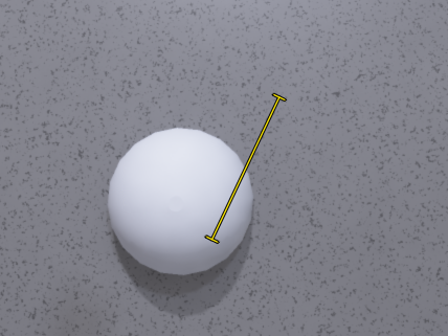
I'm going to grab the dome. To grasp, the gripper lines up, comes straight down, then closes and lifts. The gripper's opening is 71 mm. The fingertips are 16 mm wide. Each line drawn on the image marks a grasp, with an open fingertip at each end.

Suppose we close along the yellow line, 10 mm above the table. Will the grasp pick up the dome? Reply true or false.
false
